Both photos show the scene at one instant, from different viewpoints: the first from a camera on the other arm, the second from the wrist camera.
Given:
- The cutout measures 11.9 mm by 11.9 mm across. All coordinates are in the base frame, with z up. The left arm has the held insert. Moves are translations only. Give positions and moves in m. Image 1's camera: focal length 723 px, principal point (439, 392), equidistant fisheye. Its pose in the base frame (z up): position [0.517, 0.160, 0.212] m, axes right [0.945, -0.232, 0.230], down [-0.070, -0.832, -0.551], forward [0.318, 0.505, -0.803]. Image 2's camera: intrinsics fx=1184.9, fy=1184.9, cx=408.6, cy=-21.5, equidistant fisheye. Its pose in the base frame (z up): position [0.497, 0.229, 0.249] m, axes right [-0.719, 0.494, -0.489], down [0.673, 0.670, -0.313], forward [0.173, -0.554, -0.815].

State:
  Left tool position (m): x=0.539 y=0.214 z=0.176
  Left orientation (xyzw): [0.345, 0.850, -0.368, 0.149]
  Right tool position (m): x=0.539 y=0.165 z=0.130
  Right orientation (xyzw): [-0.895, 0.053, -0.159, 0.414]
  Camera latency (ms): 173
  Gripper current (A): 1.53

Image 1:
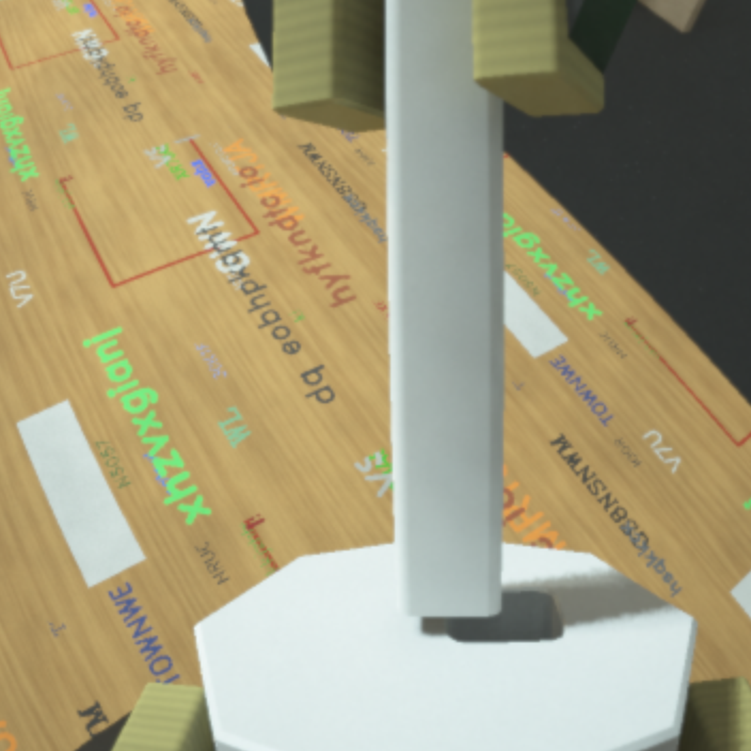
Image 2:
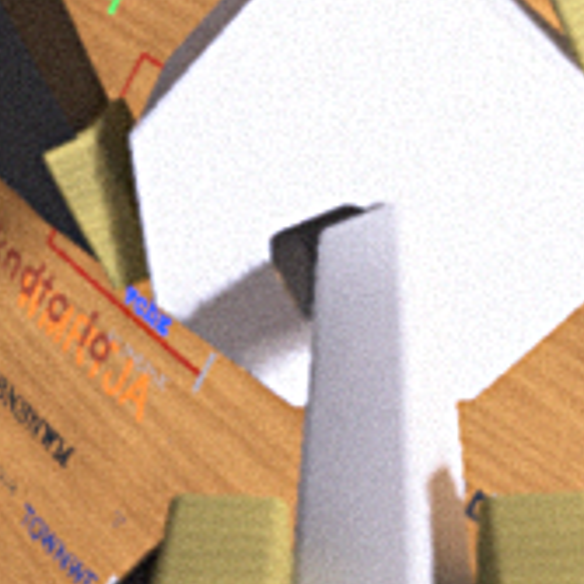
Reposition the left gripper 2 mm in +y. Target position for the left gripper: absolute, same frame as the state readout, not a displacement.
x=0.539 y=0.216 z=0.176
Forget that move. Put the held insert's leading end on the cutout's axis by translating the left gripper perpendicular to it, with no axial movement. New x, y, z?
x=0.544 y=0.213 z=0.177
